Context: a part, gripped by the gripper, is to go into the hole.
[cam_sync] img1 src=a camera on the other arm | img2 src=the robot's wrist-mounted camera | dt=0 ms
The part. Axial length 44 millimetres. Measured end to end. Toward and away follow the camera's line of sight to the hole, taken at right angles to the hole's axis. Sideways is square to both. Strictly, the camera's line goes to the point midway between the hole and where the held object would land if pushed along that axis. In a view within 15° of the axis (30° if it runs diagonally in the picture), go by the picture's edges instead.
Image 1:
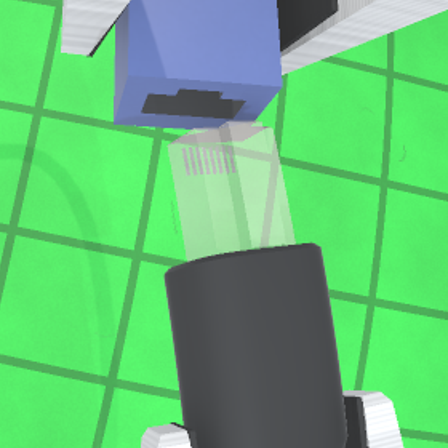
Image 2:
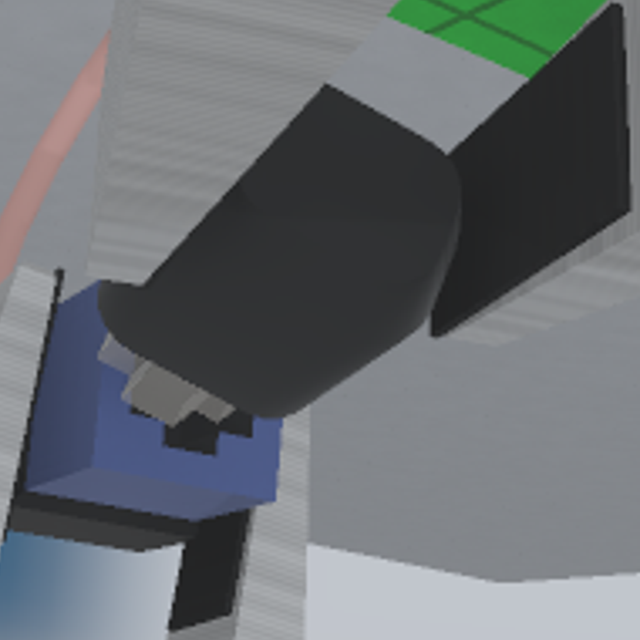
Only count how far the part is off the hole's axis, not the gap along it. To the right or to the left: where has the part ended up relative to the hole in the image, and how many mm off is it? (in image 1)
To the right, 3.4 mm

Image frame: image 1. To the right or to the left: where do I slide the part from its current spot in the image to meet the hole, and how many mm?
To the left, 3.4 mm

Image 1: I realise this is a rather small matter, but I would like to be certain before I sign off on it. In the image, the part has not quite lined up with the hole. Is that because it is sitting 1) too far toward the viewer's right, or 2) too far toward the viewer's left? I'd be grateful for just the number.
1

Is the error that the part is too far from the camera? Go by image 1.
Yes

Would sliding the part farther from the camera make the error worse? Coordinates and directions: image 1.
Yes

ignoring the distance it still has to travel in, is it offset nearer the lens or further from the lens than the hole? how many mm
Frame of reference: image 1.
further from the lens, 2.1 mm

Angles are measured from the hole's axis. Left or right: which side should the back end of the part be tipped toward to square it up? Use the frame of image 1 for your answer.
Left

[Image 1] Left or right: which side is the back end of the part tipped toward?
Right

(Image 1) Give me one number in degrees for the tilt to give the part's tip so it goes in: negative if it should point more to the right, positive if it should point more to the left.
-11°
